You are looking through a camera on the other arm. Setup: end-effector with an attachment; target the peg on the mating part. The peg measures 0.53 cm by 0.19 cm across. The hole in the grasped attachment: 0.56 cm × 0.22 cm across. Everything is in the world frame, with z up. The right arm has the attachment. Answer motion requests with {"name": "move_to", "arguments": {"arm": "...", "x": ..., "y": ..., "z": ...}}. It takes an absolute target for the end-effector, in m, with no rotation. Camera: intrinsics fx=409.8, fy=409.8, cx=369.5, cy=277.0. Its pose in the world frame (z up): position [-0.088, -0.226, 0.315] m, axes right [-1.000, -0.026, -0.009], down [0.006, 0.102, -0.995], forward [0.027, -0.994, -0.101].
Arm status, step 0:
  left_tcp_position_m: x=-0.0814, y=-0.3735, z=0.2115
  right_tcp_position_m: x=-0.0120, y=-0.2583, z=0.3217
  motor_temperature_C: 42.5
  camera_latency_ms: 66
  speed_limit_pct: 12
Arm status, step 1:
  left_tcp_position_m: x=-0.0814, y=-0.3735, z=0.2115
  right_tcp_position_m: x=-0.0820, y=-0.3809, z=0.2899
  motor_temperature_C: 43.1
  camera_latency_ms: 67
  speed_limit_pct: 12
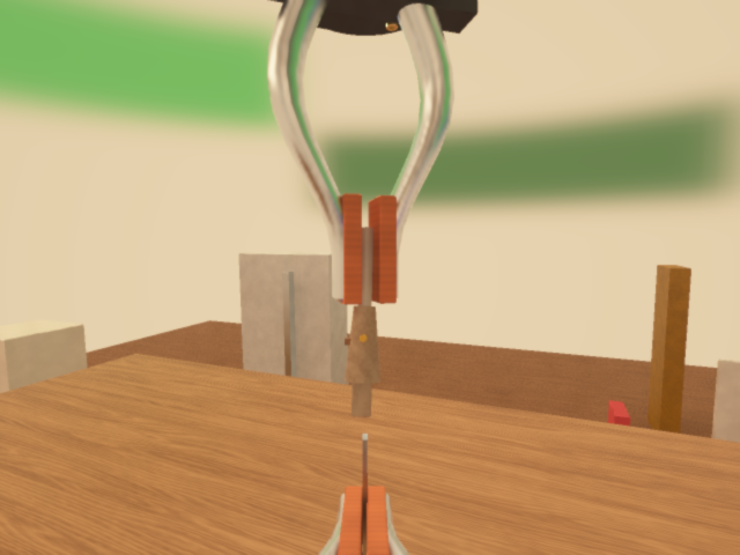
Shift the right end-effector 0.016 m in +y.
{"name": "move_to", "arguments": {"arm": "right", "x": -0.0820, "y": -0.3649, "z": 0.2899}}

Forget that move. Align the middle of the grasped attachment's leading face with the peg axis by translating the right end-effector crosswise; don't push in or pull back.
{"name": "move_to", "arguments": {"arm": "right", "x": -0.0832, "y": -0.3809, "z": 0.2899}}
